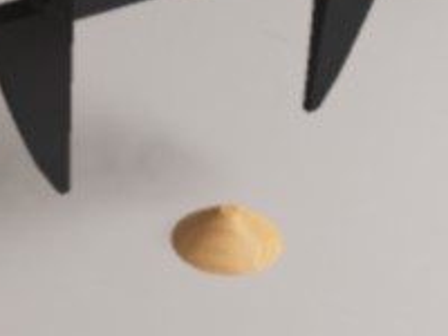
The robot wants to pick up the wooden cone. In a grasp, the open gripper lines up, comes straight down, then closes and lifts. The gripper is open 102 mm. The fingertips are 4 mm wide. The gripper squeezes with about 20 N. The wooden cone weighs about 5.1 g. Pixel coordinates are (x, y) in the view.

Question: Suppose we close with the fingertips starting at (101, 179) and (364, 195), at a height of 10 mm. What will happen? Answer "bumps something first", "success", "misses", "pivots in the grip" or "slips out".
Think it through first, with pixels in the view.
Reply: Way in: clear.
Between the pads: nothing. They close 8 mm short of it.
Answer: misses
